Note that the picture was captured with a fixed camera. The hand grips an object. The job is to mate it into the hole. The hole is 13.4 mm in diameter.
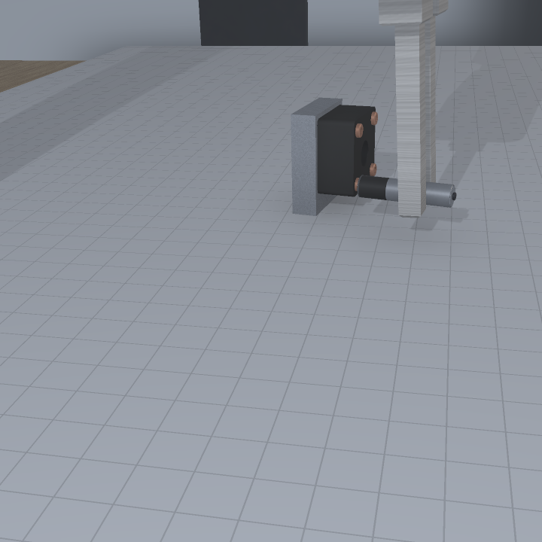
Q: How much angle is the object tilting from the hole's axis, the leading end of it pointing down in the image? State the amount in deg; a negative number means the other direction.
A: -1

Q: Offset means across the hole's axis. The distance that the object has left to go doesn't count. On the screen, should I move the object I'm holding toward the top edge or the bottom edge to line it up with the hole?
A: top

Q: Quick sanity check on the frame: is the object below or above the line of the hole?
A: Below

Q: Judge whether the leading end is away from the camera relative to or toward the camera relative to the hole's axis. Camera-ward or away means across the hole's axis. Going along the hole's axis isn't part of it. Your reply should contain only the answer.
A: toward

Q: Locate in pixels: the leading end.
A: (360, 186)

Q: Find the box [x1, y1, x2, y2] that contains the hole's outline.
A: [361, 140, 368, 166]

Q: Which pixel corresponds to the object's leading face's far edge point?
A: (363, 186)

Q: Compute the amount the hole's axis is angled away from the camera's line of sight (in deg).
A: 75 degrees

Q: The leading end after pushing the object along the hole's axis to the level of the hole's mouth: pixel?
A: (344, 184)

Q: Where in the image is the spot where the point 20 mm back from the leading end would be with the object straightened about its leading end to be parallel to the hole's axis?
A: (401, 189)

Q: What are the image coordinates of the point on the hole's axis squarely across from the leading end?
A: (379, 154)

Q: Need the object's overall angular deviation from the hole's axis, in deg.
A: 3 degrees
